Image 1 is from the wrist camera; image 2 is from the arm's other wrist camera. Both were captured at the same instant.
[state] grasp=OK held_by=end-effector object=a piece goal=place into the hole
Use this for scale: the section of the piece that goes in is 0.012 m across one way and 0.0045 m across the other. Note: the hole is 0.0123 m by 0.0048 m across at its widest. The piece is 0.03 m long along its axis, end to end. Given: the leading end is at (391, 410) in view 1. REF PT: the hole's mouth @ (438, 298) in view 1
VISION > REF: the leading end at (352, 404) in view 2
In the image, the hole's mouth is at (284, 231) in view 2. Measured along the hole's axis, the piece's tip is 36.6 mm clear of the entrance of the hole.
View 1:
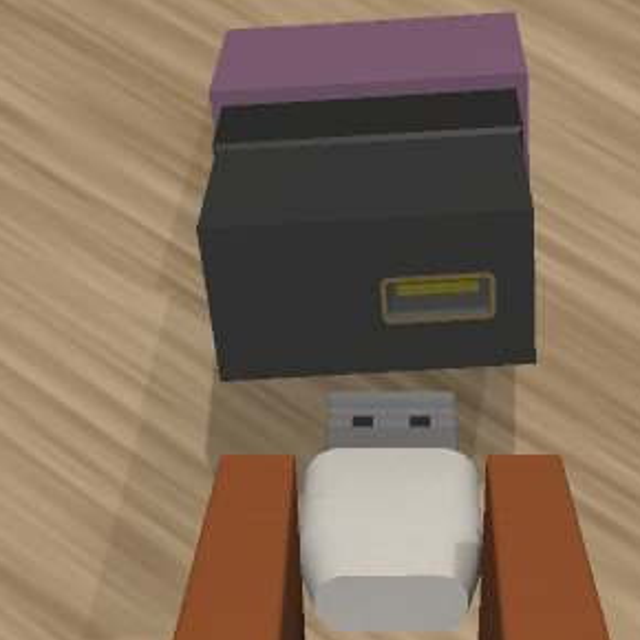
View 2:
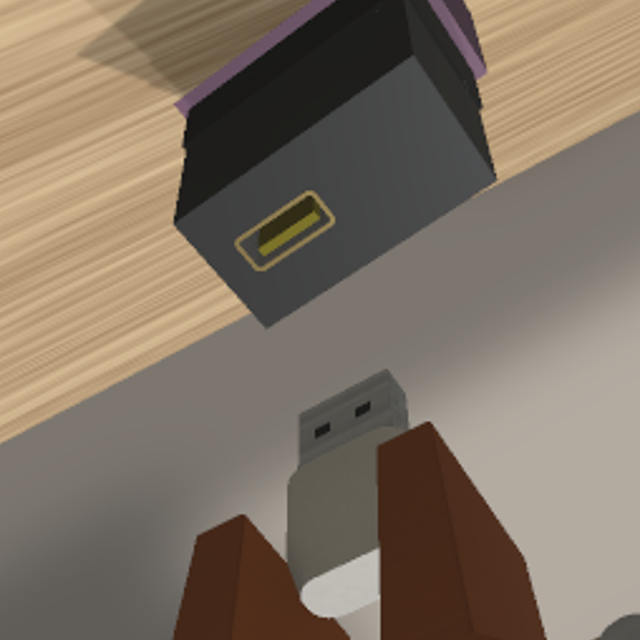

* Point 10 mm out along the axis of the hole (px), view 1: (440, 338)
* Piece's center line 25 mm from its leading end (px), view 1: (391, 567)
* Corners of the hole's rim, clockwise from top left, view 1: (385, 282), (489, 276), (490, 313), (388, 319)
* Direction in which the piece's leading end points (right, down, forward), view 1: [-0.02, -0.60, 0.80]
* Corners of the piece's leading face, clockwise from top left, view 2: (297, 413), (386, 366), (407, 394), (318, 440)
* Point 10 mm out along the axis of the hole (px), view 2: (283, 268)
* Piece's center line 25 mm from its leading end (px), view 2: (358, 549)
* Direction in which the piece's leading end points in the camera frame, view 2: [-0.05, -0.67, 0.74]
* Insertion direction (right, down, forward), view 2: [-0.05, -0.67, 0.74]
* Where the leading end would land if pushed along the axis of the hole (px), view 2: (345, 249)
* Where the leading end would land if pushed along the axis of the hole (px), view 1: (392, 246)
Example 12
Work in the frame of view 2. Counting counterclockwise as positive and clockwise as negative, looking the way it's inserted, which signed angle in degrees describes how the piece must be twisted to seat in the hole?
4°
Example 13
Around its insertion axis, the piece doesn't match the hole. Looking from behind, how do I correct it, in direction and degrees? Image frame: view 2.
Counter-clockwise by 4°
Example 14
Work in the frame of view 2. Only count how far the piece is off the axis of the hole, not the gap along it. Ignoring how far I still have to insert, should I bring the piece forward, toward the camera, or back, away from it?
I should bring it forward.
